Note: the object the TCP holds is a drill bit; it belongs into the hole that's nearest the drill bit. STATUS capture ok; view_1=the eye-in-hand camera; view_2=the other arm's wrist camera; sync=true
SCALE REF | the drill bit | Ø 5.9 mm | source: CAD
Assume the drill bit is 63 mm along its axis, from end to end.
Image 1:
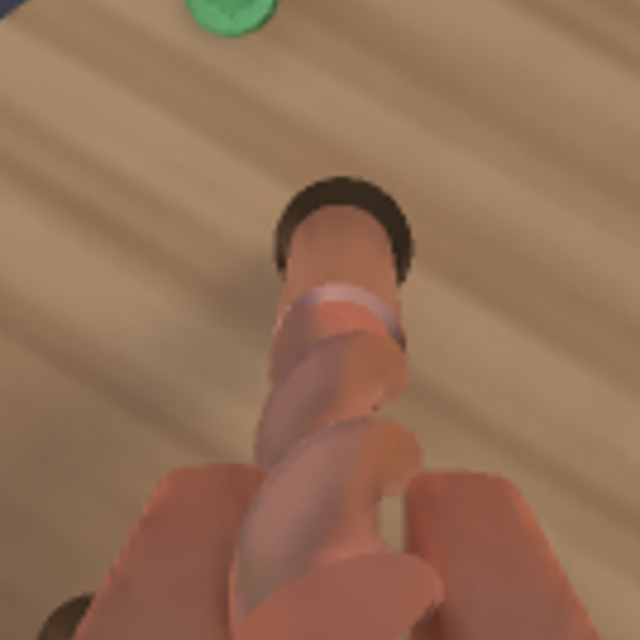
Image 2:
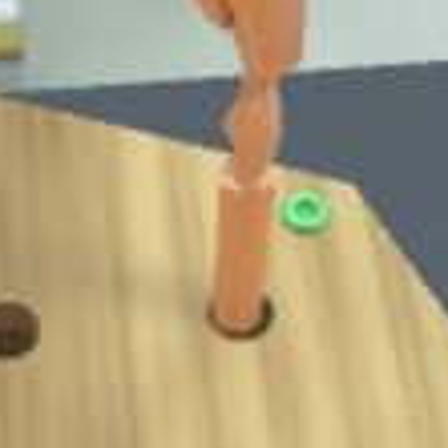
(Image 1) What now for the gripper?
It's lined up and straight, so guide it straight in.
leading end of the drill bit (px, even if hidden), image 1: (340, 255)
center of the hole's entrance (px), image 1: (343, 247)
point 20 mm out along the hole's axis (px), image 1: (343, 309)
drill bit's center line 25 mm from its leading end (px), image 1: (339, 339)
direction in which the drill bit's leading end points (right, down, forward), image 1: [0.08, 0.07, 0.99]
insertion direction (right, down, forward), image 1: [0.08, 0.07, 0.99]
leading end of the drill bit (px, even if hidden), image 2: (236, 313)
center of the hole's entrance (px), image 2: (240, 312)
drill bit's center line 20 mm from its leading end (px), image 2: (244, 214)
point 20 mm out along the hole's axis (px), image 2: (248, 214)
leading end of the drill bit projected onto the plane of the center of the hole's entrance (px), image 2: (236, 313)
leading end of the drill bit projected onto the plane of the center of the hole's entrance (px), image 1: (340, 255)
